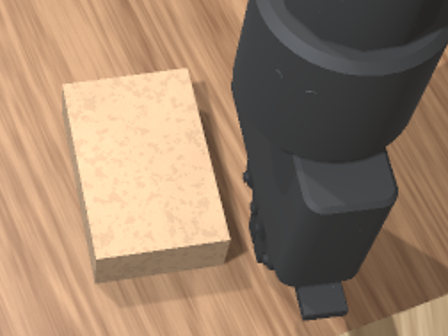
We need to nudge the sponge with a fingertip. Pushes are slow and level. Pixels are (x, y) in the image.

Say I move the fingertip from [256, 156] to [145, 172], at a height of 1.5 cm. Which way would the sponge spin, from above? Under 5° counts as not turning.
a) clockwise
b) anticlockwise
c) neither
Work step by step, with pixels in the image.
In the image, it goes mostly left.
The center of mass is at [141, 173].
The push's line passes through the center of mass.
Pushing left, through the center of mass, slides it with almost no turn.
Answer: c
